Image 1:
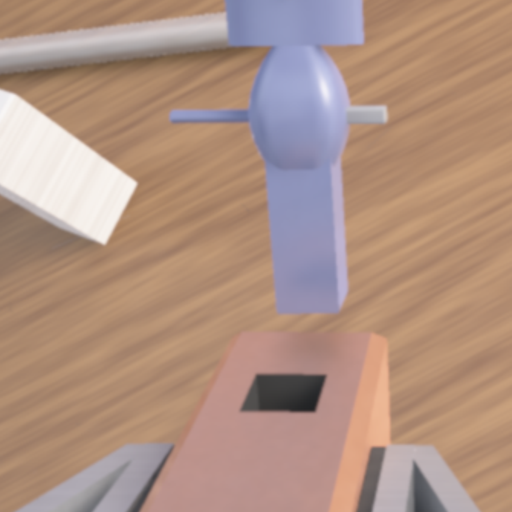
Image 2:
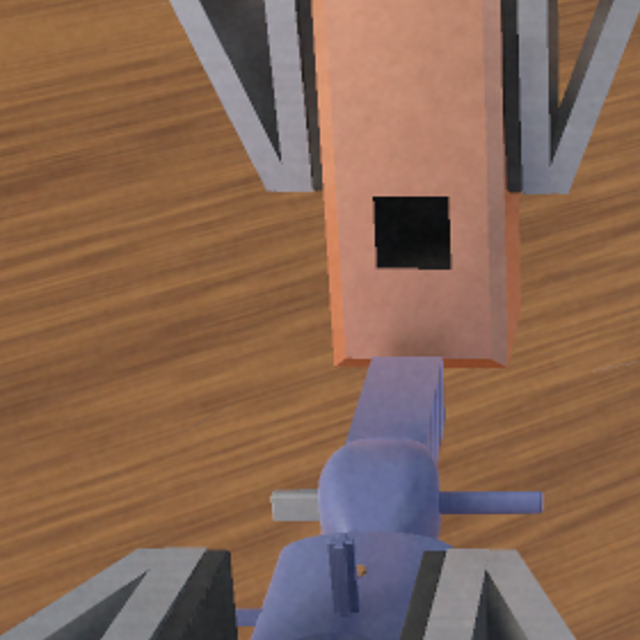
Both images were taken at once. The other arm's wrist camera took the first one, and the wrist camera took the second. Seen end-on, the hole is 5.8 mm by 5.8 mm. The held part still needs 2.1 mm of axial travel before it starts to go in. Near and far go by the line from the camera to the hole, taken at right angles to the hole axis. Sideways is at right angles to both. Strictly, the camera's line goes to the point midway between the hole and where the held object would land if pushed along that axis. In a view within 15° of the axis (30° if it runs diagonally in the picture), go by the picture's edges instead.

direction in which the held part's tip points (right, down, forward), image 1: [0.01, 0.96, 0.28]
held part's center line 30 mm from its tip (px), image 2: (351, 626)
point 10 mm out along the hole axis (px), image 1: (275, 275)
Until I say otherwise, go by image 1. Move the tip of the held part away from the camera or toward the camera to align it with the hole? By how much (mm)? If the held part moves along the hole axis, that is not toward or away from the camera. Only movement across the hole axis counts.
toward, 11 mm
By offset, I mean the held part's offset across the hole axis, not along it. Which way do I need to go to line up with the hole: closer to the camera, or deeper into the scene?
Closer to the camera.
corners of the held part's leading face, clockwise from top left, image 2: (372, 355), (442, 354), (446, 416), (377, 416)
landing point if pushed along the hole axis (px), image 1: (314, 324)
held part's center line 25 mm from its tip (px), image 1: (294, 15)
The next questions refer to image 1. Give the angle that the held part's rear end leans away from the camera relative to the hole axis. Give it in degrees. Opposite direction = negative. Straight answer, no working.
+6.3
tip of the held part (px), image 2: (409, 386)
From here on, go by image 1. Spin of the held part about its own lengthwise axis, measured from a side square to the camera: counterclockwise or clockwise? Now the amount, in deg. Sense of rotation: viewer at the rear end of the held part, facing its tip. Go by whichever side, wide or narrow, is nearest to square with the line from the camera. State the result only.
clockwise, 11.0 degrees
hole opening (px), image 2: (412, 233)
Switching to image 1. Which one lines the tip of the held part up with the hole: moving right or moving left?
left
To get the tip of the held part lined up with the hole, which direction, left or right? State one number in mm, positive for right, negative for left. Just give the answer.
-3
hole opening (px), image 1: (284, 392)
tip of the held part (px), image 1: (313, 303)
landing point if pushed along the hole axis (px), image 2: (413, 376)
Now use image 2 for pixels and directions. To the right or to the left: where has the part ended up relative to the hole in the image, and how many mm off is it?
To the right, 5 mm
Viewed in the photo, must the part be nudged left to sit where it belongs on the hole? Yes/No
Yes
